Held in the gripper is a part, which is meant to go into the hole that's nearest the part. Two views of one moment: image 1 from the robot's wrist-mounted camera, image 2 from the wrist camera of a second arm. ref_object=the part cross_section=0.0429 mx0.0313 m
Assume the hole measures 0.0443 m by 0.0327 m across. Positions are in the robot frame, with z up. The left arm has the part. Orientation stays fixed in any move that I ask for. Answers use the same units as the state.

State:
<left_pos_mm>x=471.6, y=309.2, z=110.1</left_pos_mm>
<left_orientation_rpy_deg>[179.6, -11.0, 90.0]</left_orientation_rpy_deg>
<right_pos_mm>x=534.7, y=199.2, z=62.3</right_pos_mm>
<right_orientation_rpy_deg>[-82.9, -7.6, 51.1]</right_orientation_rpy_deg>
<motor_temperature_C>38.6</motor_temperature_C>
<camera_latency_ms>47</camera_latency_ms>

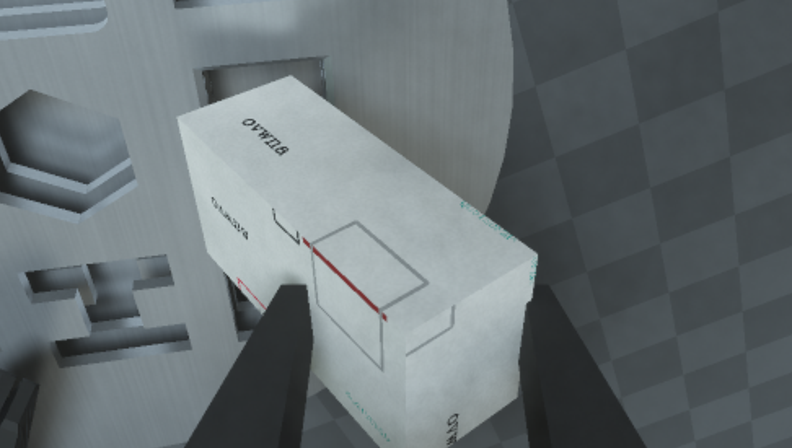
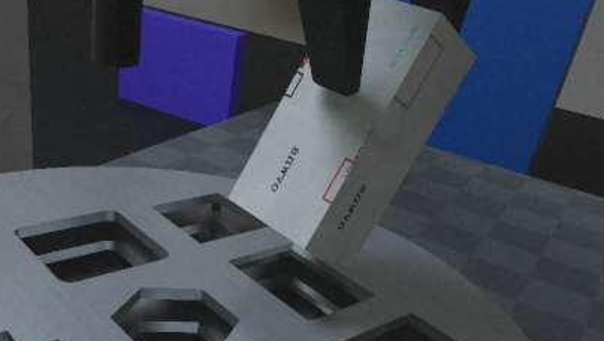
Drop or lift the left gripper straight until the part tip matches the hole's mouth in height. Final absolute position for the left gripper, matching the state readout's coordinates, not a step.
x=471.6, y=309.2, z=90.6
